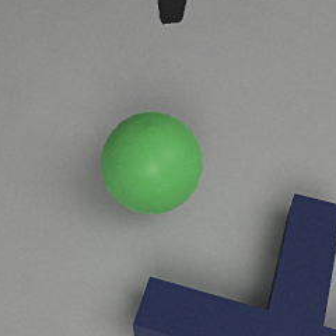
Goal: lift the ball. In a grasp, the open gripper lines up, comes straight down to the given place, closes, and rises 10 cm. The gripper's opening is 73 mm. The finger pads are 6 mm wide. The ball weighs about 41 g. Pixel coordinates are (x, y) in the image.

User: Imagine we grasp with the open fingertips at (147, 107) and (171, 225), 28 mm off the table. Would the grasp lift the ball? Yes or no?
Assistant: Yes
